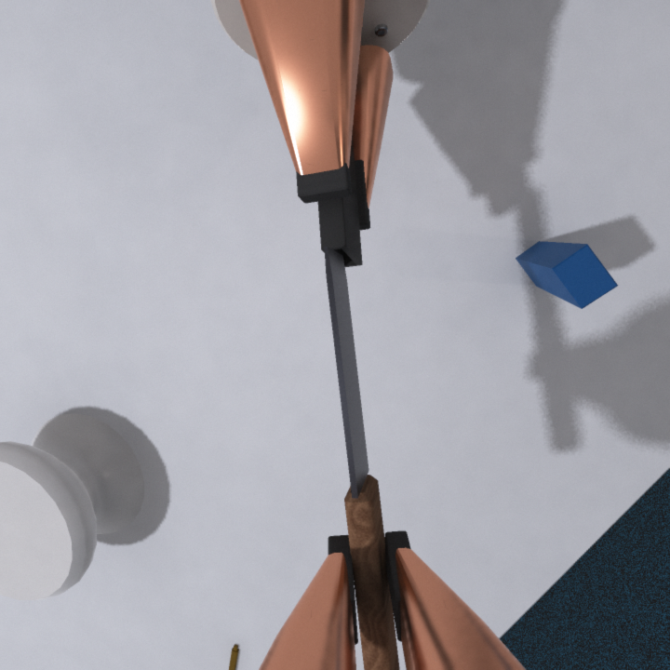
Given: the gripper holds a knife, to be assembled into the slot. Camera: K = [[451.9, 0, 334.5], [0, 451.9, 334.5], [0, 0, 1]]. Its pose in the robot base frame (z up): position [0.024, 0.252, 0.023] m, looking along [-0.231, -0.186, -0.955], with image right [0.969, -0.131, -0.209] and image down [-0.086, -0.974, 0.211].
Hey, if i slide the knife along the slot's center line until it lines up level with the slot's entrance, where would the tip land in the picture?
(333, 247)
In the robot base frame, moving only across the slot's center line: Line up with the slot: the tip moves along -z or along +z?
-z
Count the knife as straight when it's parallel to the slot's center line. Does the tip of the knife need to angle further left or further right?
Further right
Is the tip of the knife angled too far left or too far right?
Too far left
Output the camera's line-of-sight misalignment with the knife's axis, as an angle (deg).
81.5
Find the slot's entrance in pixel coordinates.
(343, 258)
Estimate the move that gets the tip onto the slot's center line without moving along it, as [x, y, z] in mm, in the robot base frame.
[-0.4, -3.9, -14.6]
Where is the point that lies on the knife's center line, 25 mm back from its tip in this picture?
(343, 334)
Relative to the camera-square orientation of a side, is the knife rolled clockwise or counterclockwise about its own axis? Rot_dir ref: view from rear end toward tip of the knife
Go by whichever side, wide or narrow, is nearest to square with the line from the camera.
counterclockwise
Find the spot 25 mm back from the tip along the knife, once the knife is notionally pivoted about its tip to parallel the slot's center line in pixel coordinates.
(340, 334)
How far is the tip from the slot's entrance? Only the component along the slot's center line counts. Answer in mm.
1 mm
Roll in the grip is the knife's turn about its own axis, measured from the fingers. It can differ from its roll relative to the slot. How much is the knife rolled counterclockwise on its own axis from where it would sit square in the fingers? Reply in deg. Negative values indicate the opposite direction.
+12.4
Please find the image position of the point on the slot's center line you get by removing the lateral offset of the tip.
(343, 262)
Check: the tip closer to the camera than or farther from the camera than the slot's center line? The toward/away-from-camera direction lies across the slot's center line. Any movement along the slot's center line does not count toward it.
closer
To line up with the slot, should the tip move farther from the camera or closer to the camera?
farther
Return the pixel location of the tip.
(334, 251)
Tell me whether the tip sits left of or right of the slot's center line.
left
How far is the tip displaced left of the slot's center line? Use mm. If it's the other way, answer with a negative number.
+3
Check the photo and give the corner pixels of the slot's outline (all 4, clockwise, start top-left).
(328, 250), (341, 248), (356, 264), (345, 266)
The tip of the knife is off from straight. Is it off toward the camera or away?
toward
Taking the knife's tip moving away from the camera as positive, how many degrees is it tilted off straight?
-5.9°
